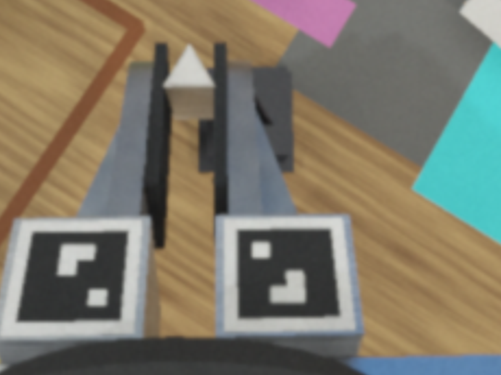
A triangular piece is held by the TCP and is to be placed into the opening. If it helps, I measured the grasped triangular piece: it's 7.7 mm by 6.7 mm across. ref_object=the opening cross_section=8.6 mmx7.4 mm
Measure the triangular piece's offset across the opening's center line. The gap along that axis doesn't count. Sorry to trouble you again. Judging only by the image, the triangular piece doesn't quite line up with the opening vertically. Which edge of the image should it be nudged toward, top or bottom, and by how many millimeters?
Top, 0.7 mm
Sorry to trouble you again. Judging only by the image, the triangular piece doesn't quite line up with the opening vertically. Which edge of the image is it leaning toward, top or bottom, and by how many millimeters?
Bottom, 0.7 mm
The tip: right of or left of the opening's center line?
Left
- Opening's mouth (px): (247, 110)
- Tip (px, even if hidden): (195, 107)
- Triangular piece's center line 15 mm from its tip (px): (192, 91)
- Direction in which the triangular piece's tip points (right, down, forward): [-0.04, 0.26, 0.97]
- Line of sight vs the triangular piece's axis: 11 degrees
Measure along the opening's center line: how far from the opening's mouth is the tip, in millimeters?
Unclear when looking along the axis: about 0 to 10 mm. A look from the side would settle it.
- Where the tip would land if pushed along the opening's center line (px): (196, 113)
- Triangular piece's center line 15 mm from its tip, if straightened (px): (192, 92)
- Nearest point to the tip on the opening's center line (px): (248, 104)
